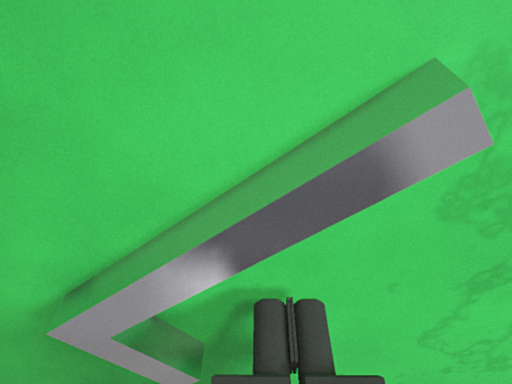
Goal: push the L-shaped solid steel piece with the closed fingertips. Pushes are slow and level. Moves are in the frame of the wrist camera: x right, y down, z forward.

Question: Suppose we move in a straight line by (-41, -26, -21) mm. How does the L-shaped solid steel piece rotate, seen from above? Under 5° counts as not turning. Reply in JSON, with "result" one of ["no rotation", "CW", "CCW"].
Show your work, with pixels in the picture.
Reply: The push goes from (288, 303) to (155, 239).
In the picture, it goes mostly left.
The center of mass is at (193, 274).
The push's line passes above the center of mass.
Pushing left, above the center of mass, turns it counterclockwise.
Answer: {"result": "CCW"}
